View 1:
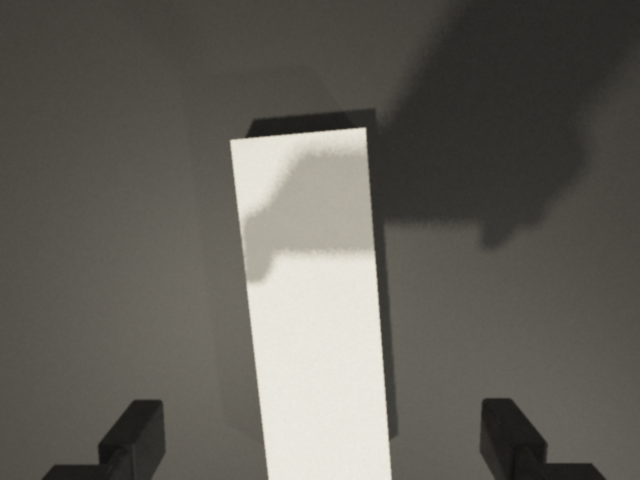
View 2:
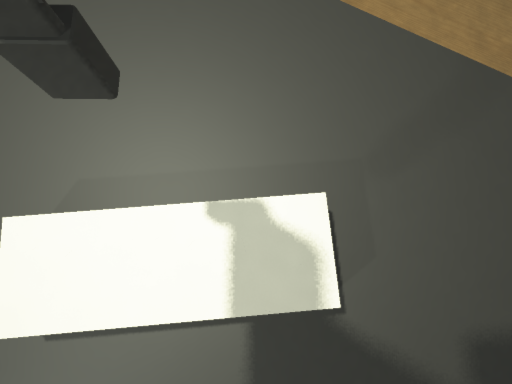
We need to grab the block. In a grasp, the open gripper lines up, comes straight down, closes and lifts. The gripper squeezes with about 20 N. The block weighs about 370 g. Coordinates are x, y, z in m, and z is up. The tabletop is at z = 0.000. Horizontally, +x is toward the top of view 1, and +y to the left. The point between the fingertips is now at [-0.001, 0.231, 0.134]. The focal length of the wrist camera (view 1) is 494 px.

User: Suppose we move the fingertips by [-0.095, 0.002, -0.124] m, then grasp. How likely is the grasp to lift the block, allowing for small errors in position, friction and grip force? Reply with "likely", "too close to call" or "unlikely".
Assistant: too close to call
